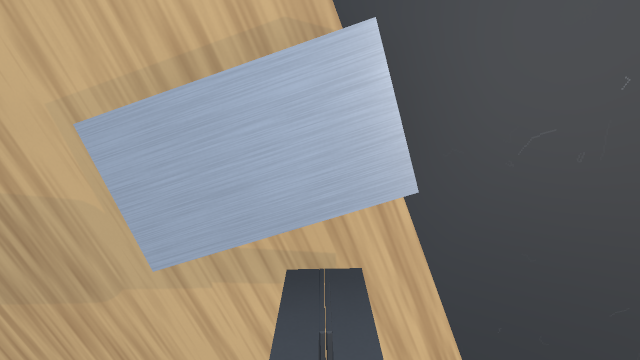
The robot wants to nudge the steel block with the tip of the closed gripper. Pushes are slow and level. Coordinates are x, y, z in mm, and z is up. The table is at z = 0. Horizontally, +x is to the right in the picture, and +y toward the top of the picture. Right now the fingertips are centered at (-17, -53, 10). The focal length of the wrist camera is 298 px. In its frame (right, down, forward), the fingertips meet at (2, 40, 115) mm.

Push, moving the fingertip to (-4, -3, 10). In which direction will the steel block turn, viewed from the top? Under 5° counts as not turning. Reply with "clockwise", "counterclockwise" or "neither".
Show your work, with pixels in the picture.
The push goes from (324, 283) to (360, 158).
In the picture, it goes mostly up.
The center of mass is at (260, 151).
The push's line passes right of the center of mass.
Pushing up, right of the center of mass, turns it counterclockwise.
Answer: counterclockwise
